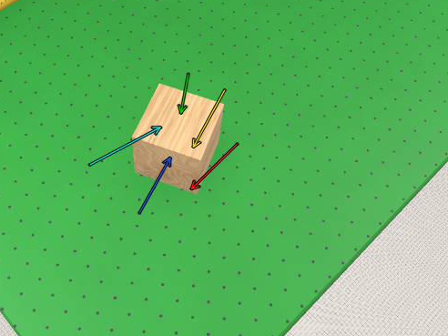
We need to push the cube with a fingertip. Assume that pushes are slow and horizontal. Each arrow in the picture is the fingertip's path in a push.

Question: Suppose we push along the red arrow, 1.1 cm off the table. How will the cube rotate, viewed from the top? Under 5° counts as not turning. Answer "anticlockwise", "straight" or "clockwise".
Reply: clockwise
